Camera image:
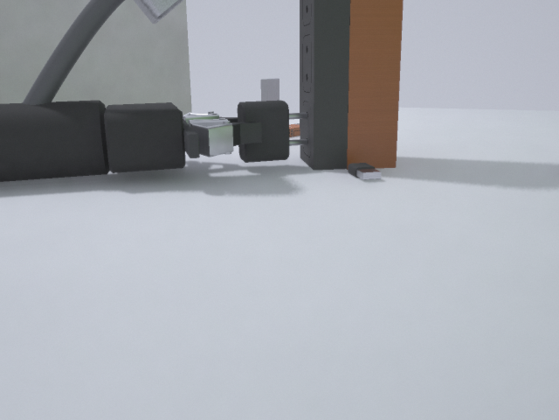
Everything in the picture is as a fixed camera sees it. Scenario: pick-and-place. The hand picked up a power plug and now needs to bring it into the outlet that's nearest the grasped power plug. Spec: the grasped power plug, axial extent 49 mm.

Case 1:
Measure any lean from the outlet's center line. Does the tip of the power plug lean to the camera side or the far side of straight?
It leans to the far side, by 8°.

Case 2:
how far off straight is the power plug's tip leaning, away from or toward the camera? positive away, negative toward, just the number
+8°

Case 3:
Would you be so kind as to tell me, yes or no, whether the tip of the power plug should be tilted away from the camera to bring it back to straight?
No
